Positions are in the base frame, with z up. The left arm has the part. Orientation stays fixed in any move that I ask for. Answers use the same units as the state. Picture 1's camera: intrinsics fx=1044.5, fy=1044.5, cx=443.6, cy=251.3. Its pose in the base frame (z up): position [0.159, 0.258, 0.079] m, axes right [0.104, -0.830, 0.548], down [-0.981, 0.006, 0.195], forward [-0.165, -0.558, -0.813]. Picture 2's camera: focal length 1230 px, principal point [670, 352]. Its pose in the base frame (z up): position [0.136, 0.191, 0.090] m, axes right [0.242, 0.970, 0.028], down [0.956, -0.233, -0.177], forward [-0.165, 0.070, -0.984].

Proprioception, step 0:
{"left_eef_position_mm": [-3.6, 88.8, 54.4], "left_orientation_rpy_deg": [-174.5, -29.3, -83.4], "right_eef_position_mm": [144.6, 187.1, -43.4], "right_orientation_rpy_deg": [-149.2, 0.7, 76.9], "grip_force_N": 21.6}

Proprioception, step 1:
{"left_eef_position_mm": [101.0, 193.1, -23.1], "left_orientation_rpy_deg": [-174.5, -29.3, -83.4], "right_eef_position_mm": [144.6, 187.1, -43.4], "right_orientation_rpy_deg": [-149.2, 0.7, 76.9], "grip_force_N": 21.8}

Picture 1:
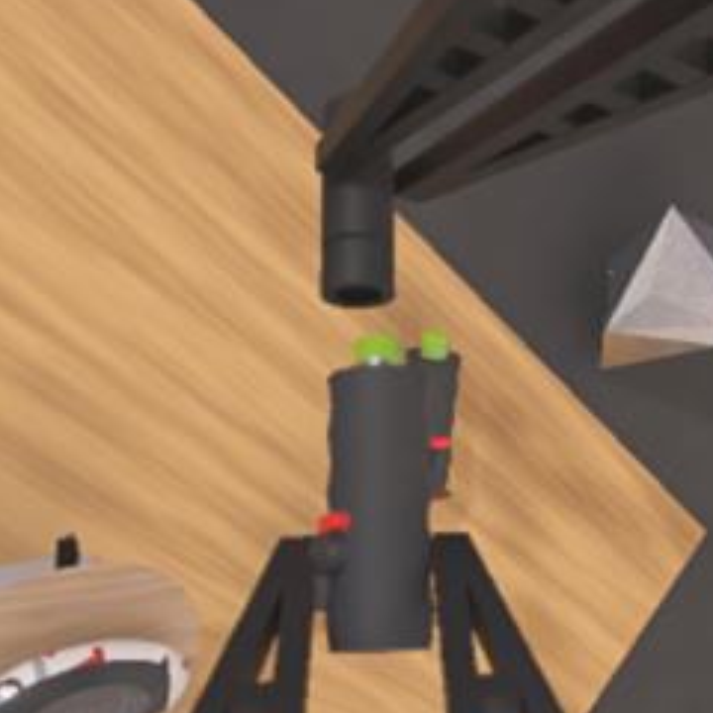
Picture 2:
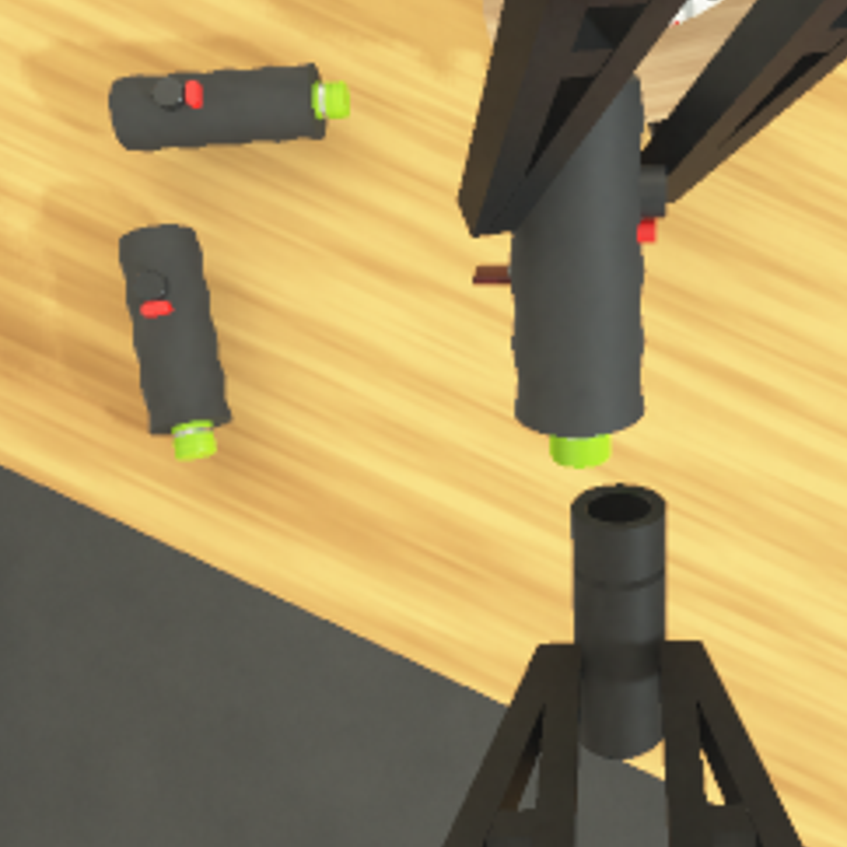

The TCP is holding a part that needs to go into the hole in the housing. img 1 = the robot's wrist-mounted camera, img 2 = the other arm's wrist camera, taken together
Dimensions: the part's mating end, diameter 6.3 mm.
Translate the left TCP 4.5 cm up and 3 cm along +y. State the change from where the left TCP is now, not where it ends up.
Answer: [0.0, 30.0, 45.0]
